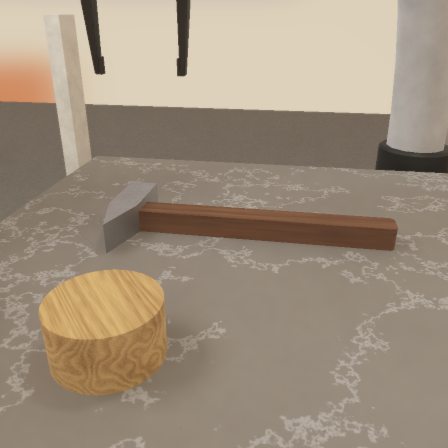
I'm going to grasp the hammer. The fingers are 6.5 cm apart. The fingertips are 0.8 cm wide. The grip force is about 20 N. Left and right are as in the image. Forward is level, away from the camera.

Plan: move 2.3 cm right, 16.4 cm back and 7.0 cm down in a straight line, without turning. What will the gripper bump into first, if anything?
Nothing
